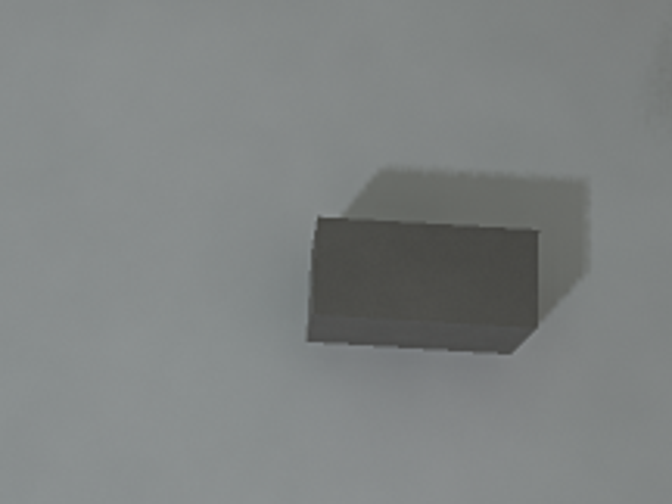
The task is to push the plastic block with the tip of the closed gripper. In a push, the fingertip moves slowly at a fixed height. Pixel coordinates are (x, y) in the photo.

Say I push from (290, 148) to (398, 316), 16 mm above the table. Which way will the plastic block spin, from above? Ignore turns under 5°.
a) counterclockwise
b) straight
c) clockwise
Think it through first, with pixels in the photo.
In the photo, it goes mostly down.
The center of mass is at (417, 288).
The push's line passes left of the center of mass.
Pushing down, left of the center of mass, turns it counterclockwise.
Answer: a
